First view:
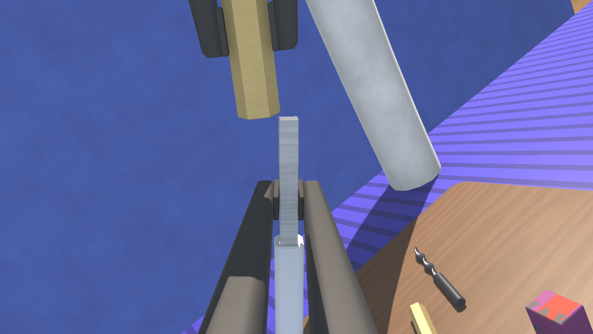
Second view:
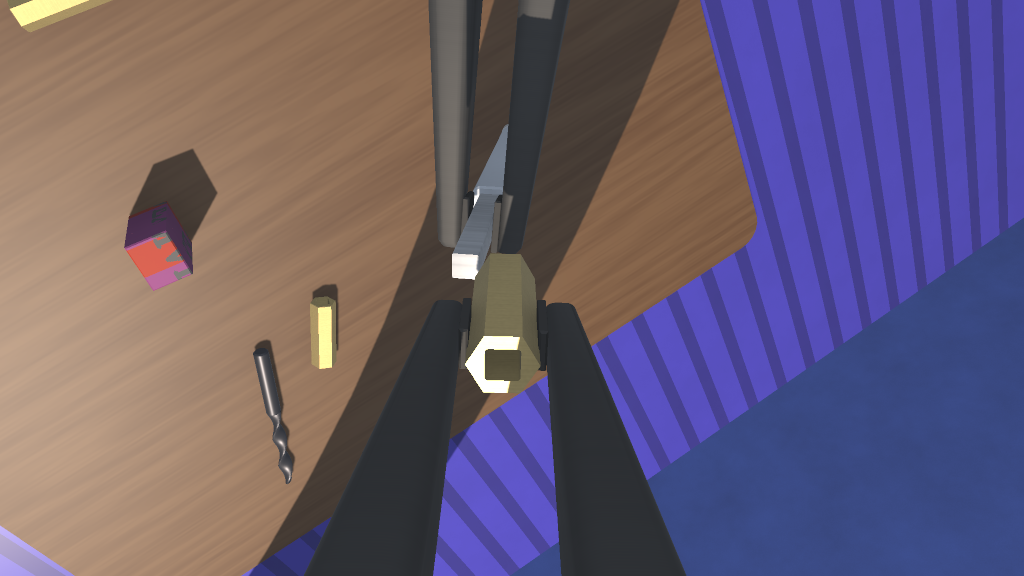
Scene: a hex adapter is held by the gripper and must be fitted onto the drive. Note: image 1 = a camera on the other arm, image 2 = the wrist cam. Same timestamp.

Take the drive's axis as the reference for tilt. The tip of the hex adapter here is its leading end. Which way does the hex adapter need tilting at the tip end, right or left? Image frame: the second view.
Right
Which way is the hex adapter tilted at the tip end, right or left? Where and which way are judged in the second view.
Left
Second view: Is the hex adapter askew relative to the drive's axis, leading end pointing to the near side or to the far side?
far side
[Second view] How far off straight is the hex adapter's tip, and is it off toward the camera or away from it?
2°, away from the camera
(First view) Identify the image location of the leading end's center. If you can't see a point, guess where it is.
x=259, y=115
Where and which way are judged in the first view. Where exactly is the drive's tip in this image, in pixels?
x=288, y=118
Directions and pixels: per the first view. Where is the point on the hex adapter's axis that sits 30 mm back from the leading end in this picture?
x=246, y=19
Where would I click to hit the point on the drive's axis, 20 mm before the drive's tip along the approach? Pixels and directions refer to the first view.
x=288, y=55
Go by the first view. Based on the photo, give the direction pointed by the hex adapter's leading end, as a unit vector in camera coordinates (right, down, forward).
[0.10, 0.94, 0.32]
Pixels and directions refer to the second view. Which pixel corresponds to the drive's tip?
x=465, y=266
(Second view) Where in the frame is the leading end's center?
x=504, y=277
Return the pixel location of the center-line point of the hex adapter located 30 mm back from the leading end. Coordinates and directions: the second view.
x=503, y=339
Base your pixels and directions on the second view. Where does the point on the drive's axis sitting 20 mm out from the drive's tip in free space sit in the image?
x=449, y=304
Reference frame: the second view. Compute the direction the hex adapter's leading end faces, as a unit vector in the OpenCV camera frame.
[0.00, -0.42, 0.91]
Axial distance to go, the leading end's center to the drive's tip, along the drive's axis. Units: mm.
1 mm
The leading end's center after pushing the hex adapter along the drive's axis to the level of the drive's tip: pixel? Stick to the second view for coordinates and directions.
x=505, y=275
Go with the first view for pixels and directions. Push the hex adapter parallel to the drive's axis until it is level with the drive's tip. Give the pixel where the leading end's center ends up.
x=259, y=117
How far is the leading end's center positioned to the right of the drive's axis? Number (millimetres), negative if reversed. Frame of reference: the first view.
-10
